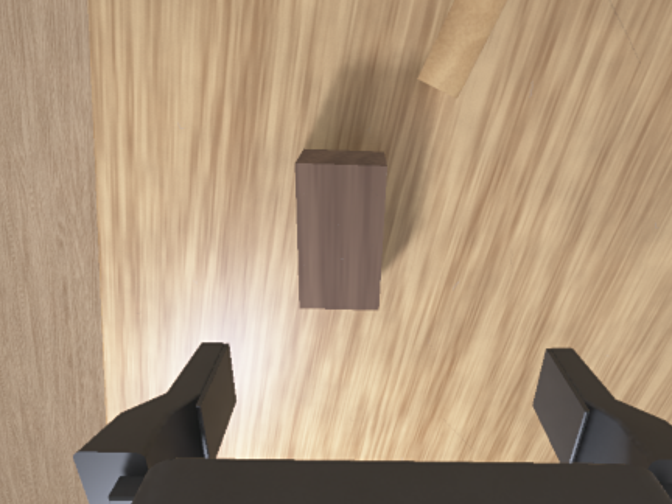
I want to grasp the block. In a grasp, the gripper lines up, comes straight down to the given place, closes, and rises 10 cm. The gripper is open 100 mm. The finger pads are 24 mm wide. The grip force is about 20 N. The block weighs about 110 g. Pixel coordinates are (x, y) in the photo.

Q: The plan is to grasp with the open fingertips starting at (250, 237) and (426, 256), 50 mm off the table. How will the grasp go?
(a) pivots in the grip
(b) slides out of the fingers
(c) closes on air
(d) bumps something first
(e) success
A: c
